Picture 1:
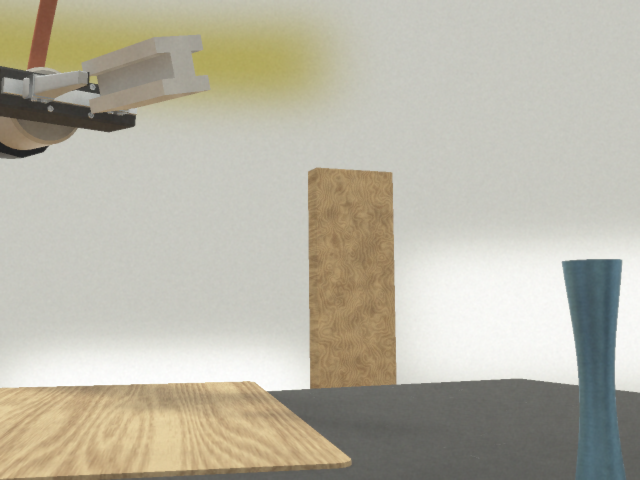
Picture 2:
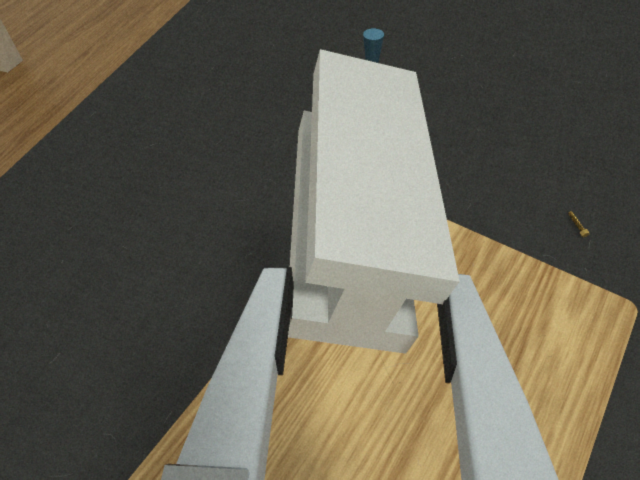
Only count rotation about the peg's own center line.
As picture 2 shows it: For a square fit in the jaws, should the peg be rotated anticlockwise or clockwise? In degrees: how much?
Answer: 16° anticlockwise
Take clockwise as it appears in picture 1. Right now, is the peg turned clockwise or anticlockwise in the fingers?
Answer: anticlockwise
